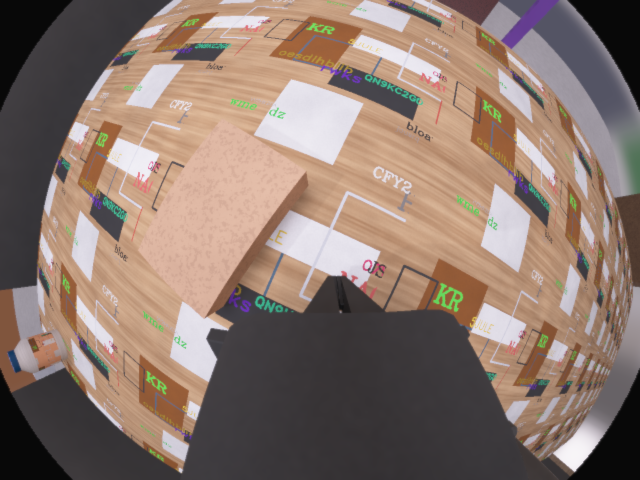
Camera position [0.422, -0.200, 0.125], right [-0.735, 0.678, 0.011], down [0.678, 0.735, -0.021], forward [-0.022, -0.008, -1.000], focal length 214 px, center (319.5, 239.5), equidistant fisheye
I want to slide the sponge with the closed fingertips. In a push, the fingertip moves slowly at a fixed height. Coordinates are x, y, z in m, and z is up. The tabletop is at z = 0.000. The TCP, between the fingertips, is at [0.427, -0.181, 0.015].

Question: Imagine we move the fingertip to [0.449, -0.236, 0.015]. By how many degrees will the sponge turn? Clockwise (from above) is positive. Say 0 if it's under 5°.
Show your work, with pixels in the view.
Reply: The push goes from [336, 278] to [236, 228].
In the view, it goes mostly left.
The center of mass is at [216, 216].
The push's line passes through the center of mass.
Pushing left, through the center of mass, slides it with almost no turn.
Answer: 0

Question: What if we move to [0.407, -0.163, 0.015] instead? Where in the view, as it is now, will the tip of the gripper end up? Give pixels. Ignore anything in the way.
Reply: [385, 275]

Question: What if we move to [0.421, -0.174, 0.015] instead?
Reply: [353, 280]
